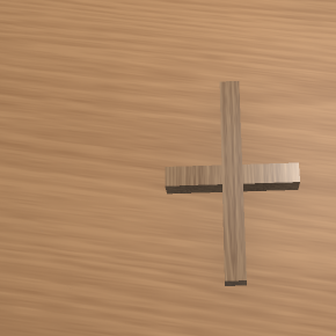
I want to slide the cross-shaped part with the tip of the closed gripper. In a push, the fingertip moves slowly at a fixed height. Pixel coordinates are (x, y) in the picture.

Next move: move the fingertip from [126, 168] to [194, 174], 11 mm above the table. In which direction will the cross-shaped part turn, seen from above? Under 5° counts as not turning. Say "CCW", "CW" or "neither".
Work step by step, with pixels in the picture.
In the picture, it goes mostly right.
The center of mass is at [232, 178].
The push's line passes through the center of mass.
Pushing right, through the center of mass, slides it with almost no turn.
Answer: neither
